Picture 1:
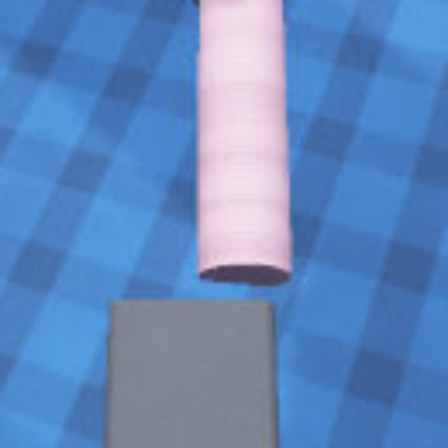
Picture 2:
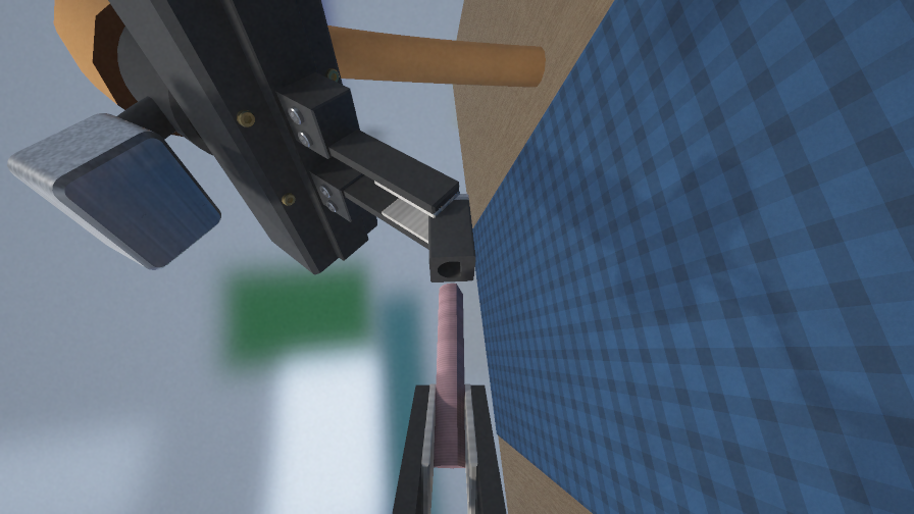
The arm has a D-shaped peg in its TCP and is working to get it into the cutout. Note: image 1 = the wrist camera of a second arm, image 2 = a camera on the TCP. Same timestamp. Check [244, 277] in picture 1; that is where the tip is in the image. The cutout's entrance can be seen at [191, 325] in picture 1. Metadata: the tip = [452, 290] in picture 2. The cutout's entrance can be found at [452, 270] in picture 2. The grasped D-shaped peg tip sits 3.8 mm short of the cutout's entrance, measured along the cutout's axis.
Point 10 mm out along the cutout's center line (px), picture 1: [191, 204]
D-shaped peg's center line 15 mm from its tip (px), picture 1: [242, 103]
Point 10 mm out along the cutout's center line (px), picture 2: [454, 303]
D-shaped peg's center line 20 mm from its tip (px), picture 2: [452, 363]
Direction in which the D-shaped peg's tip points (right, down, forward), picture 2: [0.00, -0.80, 0.59]
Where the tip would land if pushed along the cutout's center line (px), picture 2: [451, 278]
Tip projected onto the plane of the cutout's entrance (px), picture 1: [246, 324]
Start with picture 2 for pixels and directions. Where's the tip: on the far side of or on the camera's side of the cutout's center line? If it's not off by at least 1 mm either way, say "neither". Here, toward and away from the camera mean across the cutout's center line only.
Far side
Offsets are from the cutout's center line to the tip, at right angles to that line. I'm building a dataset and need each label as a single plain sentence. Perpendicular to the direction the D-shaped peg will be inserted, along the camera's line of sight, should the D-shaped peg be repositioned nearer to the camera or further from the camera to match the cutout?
It should be repositioned nearer to the camera.
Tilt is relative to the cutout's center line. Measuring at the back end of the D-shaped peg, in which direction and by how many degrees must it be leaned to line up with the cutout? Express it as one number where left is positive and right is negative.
-3°
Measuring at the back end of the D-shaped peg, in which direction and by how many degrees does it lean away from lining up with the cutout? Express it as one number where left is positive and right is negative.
+3°
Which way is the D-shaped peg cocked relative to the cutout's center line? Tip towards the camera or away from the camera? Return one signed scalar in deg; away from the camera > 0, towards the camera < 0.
0
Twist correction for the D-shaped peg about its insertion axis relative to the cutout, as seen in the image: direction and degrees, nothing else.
clockwise 18°
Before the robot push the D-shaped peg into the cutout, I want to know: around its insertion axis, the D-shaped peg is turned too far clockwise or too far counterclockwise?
Too far counterclockwise
